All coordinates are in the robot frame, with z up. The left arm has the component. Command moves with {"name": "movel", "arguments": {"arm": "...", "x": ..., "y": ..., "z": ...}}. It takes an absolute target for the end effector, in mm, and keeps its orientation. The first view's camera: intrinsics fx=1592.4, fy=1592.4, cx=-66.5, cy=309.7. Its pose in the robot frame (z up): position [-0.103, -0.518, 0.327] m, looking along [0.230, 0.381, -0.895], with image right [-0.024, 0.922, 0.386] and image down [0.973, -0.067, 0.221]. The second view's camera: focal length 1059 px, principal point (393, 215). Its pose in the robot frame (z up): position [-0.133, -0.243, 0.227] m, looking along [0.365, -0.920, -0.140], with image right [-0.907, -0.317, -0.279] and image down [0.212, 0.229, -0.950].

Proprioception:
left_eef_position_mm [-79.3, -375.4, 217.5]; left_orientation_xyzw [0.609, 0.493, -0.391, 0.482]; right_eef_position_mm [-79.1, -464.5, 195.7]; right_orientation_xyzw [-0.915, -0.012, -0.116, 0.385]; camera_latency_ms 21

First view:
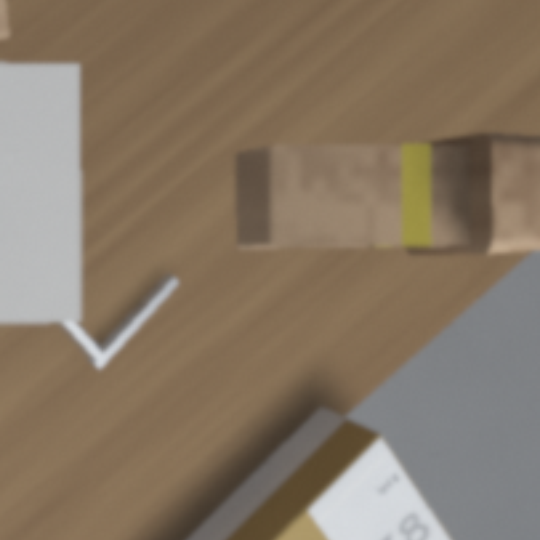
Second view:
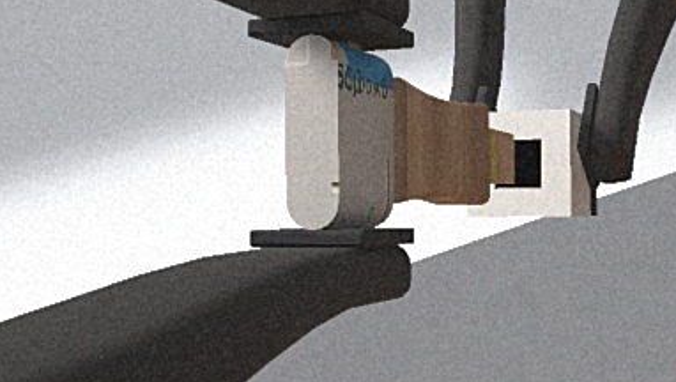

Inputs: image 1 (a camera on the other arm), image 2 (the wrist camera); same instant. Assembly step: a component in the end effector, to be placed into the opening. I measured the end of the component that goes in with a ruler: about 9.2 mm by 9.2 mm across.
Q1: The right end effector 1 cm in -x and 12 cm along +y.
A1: {"name": "movel", "arguments": {"arm": "right", "x": -89.1, "y": -344.5, "z": 195.7}}
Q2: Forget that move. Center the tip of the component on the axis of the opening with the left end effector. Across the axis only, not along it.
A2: {"name": "movel", "arguments": {"arm": "left", "x": -79.3, "y": -375.4, "z": 217.4}}
